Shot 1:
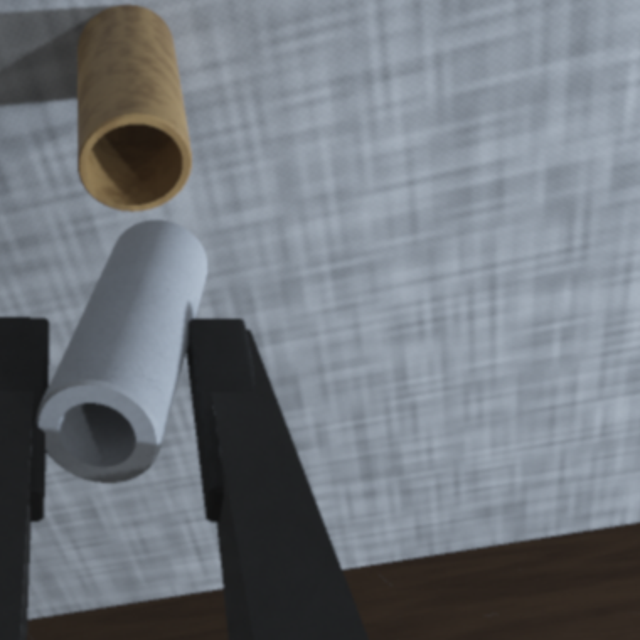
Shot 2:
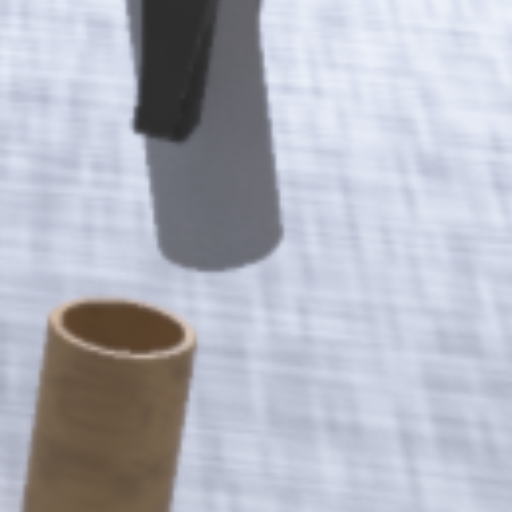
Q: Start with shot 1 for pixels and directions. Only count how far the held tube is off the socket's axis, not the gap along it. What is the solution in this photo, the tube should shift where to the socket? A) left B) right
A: A
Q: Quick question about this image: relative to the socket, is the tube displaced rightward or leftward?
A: It's displaced rightward.
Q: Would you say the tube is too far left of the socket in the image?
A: No
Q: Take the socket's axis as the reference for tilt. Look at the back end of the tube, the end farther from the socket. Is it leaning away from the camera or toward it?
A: Toward it
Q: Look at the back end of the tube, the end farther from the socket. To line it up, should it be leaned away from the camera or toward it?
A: Away
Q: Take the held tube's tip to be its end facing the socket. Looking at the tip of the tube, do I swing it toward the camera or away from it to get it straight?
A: Toward
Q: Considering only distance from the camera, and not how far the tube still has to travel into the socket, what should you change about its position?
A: Move it closer to the camera
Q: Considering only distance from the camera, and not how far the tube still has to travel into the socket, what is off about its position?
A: It is too far from the camera
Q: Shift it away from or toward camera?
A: Toward
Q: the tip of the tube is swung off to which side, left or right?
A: right
